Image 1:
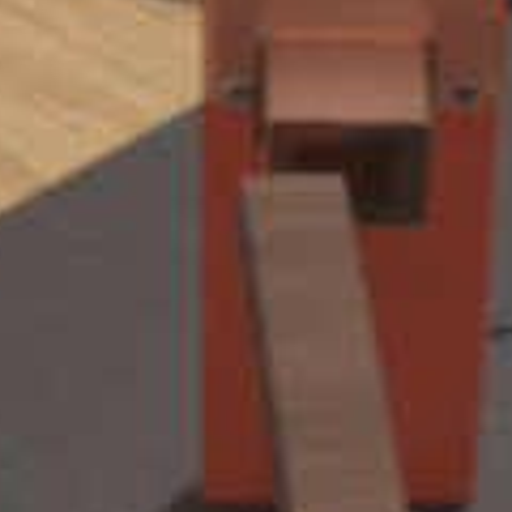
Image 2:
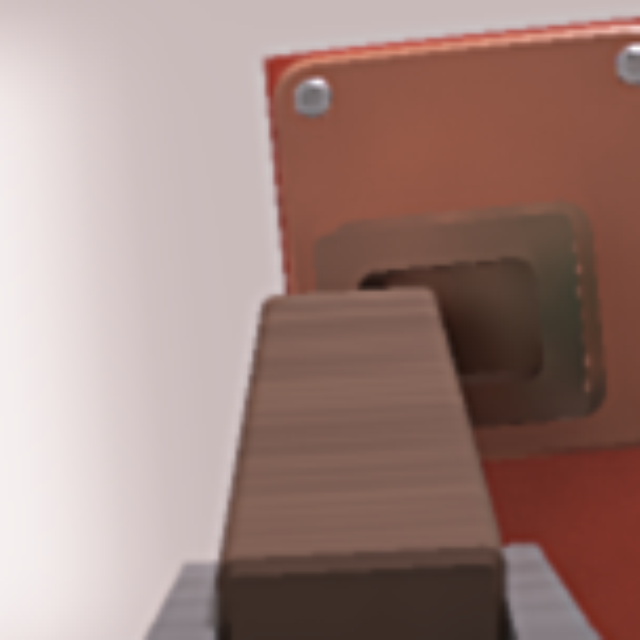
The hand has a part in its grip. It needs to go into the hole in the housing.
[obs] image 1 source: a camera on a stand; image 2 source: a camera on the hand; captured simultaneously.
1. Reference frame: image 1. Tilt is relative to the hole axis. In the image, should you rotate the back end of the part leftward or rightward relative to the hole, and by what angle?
Leftward, 6°
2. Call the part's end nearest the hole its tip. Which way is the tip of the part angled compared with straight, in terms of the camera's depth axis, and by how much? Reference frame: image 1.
Toward the camera, 12°
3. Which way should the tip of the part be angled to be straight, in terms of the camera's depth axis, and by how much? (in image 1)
Away from the camera, 12°
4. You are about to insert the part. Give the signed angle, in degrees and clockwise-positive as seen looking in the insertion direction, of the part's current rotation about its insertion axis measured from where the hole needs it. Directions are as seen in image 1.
+3°
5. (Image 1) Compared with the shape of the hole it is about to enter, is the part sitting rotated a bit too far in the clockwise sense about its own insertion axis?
Yes
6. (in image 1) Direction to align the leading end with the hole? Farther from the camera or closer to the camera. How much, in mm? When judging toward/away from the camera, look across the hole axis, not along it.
closer, 0.5 mm
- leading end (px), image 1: (288, 196)
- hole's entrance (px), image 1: (347, 173)
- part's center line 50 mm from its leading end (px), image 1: (330, 443)
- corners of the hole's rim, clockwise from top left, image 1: (293, 141), (404, 142), (401, 205), (291, 204)
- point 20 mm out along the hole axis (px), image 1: (351, 247)
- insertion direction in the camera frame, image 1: [-0.03, -0.49, 0.87]
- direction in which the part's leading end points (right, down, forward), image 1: [-0.14, -0.65, 0.75]
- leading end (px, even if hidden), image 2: (350, 346)
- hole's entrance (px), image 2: (450, 325)
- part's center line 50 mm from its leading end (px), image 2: (357, 504)
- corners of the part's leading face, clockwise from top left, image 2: (268, 301), (426, 293), (430, 391), (274, 399)
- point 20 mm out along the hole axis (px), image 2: (434, 332)
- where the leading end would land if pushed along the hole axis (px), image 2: (356, 344)
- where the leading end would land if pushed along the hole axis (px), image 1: (288, 178)
